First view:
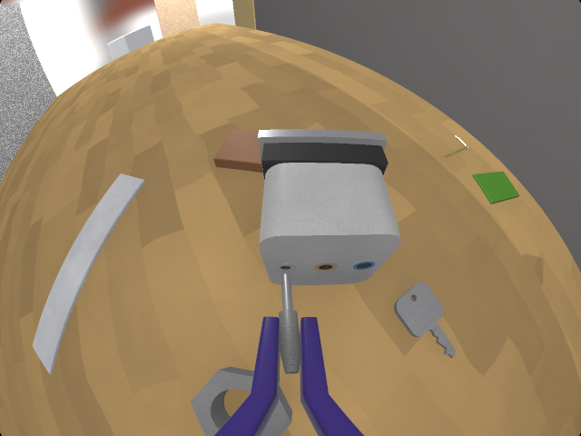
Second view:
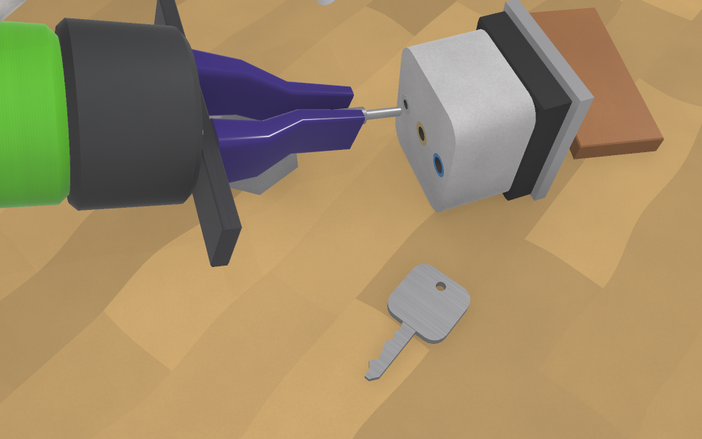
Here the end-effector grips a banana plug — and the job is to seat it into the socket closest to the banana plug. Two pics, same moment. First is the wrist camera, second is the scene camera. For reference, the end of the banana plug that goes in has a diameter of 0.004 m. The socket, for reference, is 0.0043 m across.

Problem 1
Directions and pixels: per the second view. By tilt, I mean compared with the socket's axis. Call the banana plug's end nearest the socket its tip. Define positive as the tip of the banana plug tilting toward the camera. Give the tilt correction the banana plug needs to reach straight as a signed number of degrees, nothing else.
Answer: 15
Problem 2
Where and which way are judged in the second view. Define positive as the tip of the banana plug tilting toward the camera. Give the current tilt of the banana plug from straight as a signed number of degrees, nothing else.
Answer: -15
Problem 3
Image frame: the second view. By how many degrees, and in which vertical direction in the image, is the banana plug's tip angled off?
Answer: 7° down
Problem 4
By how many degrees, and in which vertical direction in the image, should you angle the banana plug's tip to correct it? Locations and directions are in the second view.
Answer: 7° up
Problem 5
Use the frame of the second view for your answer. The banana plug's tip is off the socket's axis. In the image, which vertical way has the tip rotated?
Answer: Down
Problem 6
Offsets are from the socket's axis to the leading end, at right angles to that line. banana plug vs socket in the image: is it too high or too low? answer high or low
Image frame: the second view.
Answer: low
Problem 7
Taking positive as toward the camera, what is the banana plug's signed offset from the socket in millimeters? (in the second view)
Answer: -2.7 mm
